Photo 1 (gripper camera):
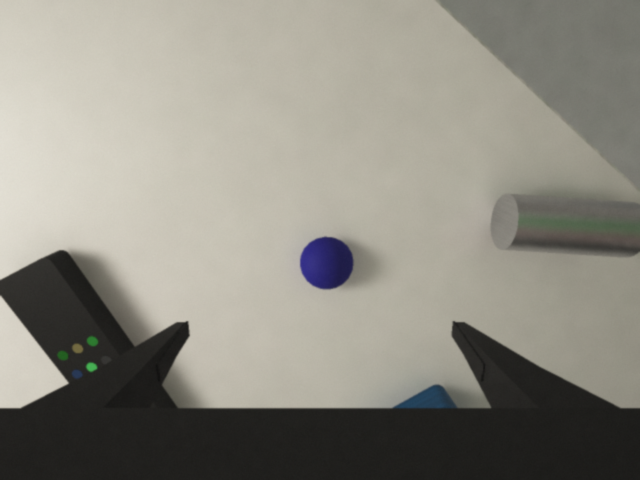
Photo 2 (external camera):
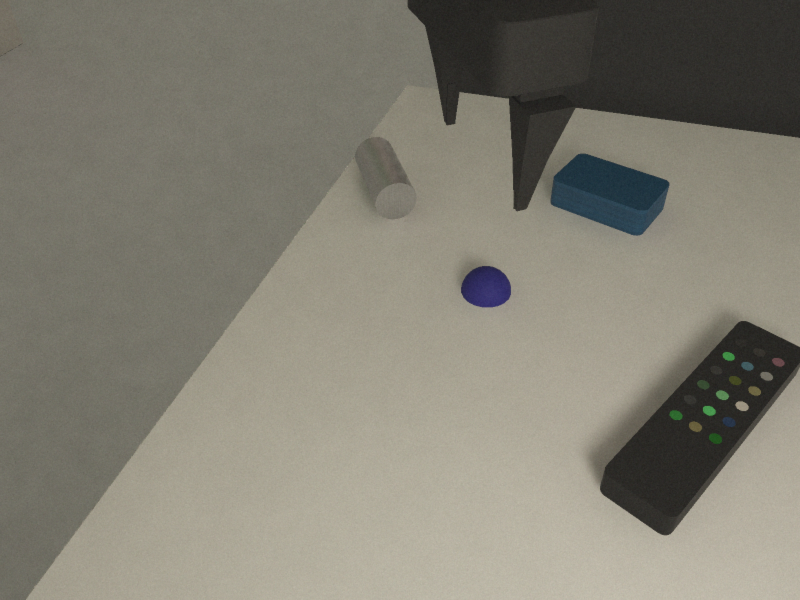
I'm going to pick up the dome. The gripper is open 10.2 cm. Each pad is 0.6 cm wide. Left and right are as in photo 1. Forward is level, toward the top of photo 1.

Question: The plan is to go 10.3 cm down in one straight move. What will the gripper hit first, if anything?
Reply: Nothing
